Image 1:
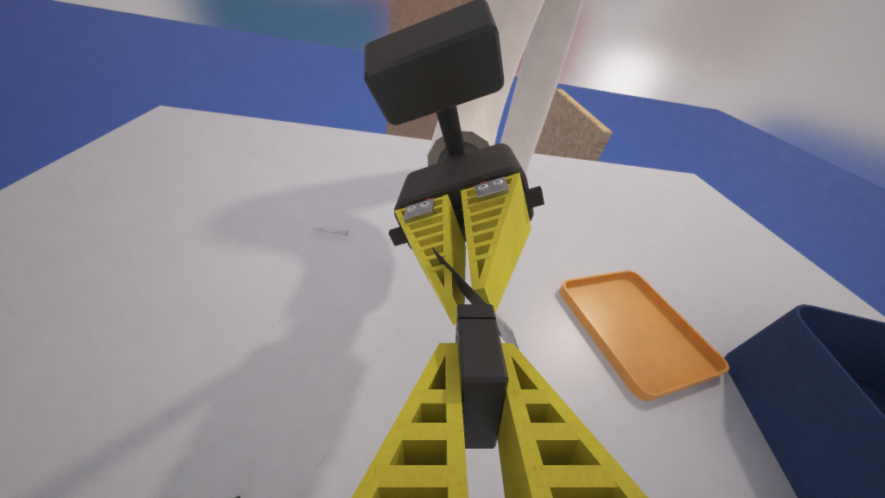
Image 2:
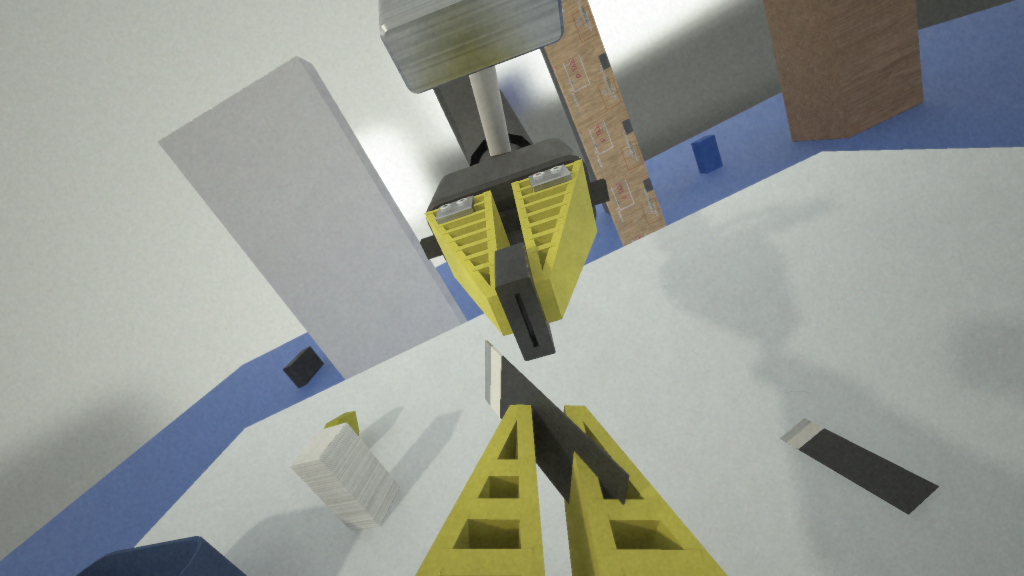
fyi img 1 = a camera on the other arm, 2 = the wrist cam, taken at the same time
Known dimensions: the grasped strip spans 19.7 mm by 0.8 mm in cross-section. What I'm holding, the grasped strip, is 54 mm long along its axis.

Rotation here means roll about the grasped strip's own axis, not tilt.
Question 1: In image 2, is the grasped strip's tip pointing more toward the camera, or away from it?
Away
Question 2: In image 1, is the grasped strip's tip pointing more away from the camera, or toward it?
Toward
